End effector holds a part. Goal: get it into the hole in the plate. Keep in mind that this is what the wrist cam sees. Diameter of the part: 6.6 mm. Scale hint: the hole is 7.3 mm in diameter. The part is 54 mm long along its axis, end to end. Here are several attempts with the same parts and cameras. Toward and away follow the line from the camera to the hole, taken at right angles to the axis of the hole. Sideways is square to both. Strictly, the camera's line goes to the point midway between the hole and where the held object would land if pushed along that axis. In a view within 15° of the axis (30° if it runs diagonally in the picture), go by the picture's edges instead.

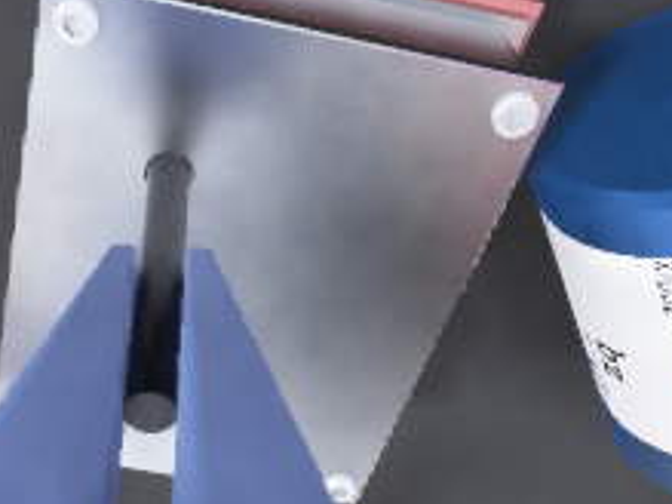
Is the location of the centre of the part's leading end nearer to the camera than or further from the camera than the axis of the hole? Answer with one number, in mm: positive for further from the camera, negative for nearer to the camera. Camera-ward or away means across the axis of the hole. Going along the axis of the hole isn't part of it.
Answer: 0
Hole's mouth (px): (169, 173)
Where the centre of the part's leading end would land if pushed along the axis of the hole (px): (169, 173)
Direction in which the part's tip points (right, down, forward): [0.04, -0.67, 0.74]

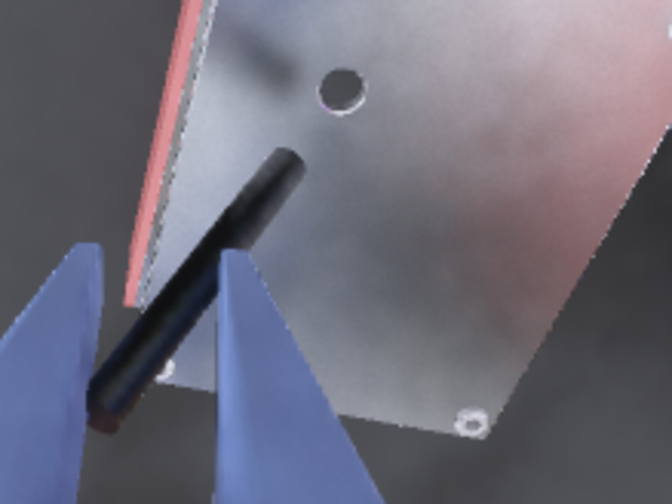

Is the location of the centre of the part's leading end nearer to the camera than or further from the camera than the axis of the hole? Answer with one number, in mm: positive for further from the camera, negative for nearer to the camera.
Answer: +3
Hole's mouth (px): (342, 91)
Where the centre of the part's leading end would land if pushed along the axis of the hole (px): (282, 118)
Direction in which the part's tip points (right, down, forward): [0.50, -0.68, 0.54]

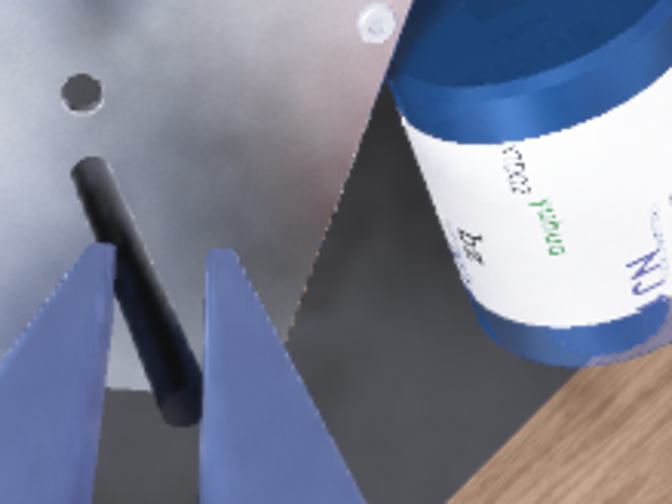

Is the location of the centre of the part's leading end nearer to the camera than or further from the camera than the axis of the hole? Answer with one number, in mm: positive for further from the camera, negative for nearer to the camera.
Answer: 0
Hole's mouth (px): (82, 95)
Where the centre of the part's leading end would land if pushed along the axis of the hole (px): (82, 95)
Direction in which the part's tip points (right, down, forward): [-0.27, -0.65, 0.71]

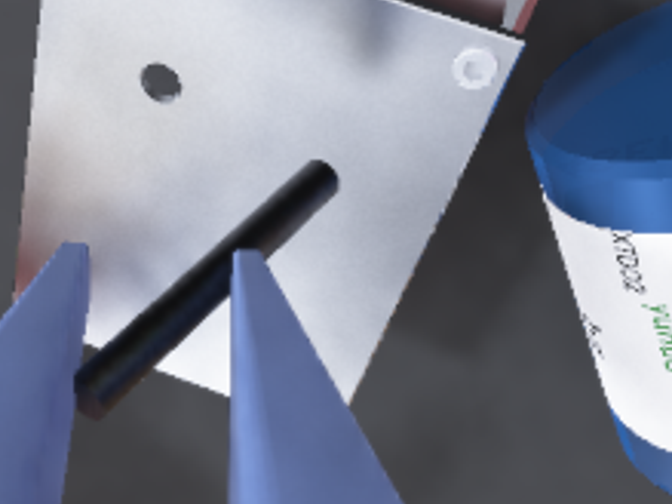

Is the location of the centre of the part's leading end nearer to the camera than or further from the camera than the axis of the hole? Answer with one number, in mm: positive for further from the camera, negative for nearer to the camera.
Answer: -13
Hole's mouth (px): (160, 84)
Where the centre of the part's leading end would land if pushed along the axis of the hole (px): (347, 108)
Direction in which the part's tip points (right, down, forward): [0.62, -0.60, 0.50]

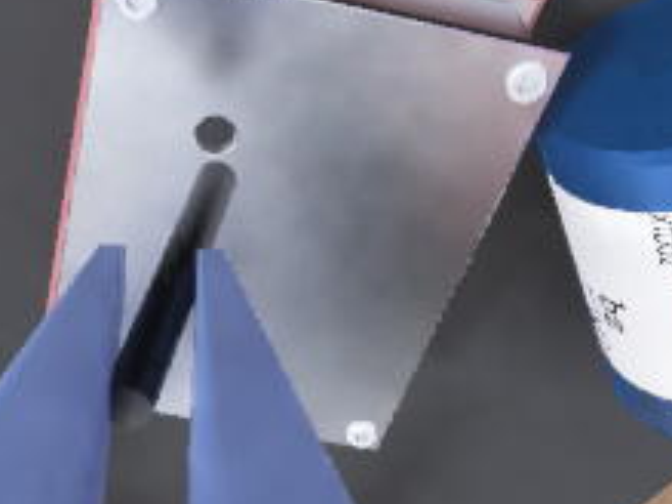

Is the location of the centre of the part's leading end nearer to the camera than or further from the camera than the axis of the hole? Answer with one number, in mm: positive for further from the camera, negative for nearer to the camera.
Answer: -4
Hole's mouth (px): (215, 136)
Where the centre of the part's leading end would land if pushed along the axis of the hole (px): (217, 115)
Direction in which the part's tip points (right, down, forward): [0.23, -0.64, 0.74]

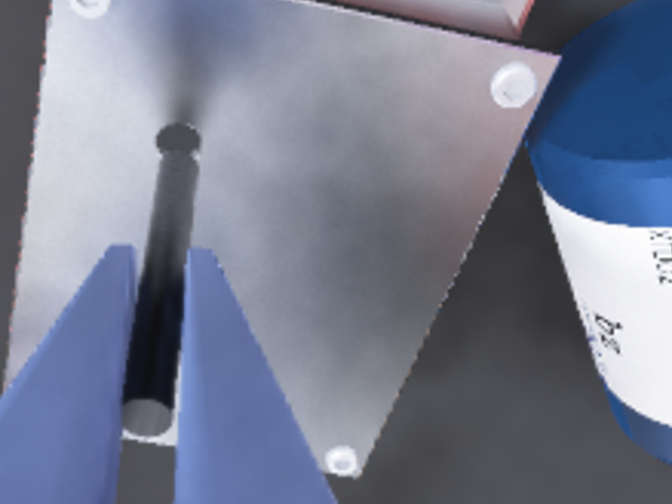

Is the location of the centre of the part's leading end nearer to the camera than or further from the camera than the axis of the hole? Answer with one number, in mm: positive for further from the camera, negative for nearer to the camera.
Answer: 0
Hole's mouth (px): (178, 144)
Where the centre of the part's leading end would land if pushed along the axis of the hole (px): (180, 145)
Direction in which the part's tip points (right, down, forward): [0.08, -0.69, 0.72]
